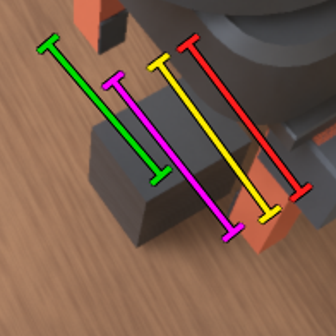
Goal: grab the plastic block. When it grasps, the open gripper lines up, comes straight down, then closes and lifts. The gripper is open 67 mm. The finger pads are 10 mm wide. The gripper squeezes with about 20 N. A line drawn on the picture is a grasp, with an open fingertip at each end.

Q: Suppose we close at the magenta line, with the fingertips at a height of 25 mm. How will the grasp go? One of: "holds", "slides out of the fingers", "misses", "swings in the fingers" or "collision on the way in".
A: holds
